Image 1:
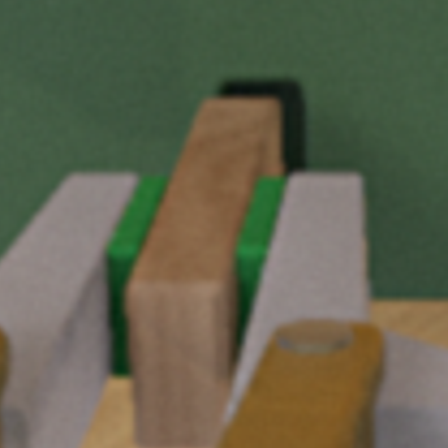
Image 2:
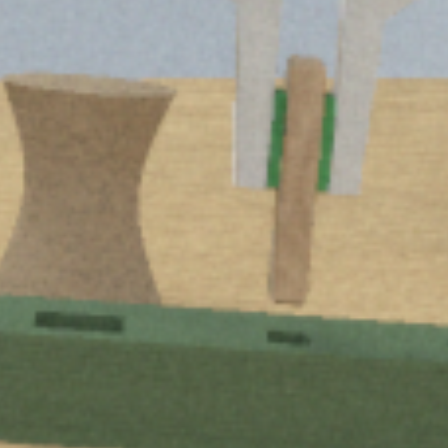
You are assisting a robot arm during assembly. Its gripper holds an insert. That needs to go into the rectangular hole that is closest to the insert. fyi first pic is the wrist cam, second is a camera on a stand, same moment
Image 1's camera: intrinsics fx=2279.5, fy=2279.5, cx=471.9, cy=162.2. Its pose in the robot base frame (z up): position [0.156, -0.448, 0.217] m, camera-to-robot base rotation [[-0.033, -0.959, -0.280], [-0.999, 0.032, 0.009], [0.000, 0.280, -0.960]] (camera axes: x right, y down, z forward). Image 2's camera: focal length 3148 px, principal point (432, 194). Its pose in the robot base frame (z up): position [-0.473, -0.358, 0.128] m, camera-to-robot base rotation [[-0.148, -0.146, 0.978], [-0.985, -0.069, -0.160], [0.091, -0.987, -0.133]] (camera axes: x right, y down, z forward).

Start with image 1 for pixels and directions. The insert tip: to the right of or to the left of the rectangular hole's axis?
Left
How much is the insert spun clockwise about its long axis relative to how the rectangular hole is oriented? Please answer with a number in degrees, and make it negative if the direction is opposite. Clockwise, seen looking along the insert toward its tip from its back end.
-0.4
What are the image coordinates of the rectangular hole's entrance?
(262, 154)
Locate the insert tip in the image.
(243, 166)
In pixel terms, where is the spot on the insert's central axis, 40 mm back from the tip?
(187, 343)
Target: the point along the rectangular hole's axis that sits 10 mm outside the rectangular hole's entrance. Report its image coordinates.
(251, 187)
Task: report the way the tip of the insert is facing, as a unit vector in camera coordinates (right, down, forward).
[0.00, -0.31, 0.95]
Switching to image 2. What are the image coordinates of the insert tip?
(286, 298)
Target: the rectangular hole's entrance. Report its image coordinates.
(288, 336)
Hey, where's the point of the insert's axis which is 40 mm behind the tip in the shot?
(304, 87)
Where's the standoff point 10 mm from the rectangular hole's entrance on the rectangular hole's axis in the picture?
(293, 284)
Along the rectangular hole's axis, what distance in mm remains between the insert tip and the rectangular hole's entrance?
7 mm
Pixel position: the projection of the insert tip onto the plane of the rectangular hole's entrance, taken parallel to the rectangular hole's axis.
(283, 335)
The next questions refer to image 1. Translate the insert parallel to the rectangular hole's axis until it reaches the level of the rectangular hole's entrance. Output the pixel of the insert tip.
(251, 144)
